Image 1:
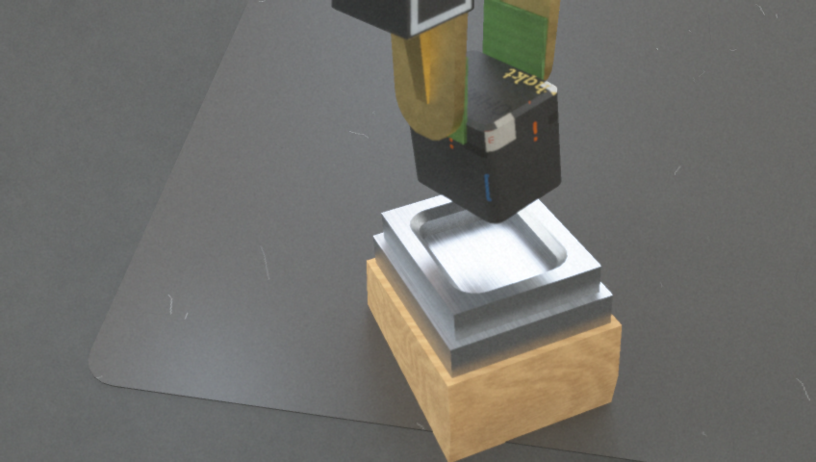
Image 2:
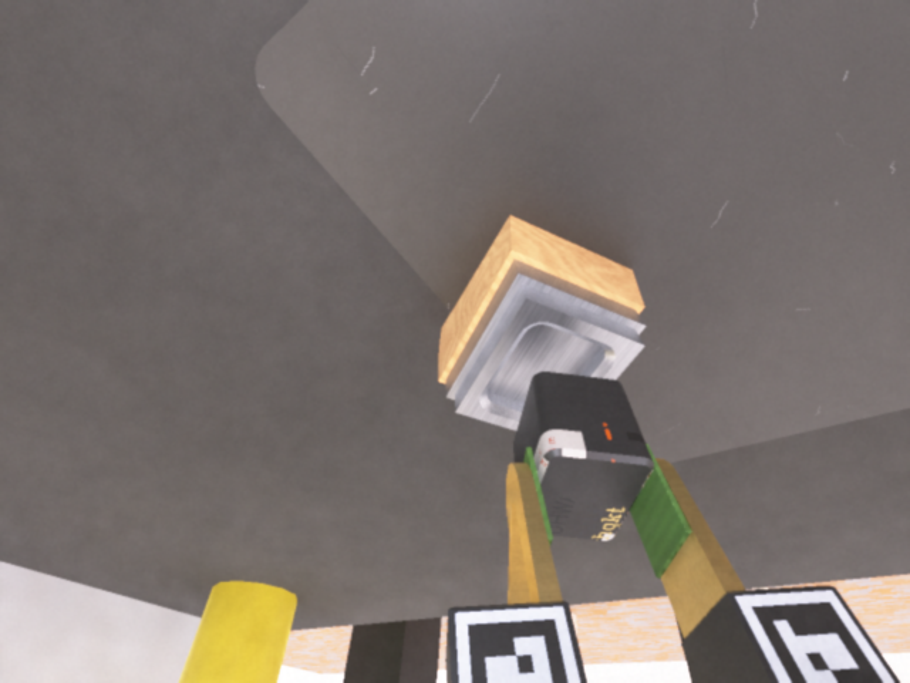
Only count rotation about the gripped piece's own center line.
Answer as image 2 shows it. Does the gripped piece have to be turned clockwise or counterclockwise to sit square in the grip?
counterclockwise
